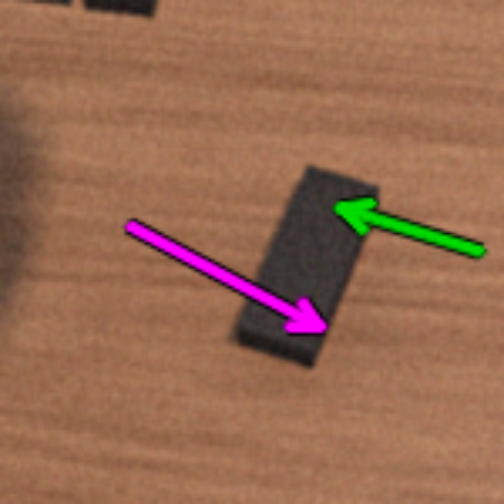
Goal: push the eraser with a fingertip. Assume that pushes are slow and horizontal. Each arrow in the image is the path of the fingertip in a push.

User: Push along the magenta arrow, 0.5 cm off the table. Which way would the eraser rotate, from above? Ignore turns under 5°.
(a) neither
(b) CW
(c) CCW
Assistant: c
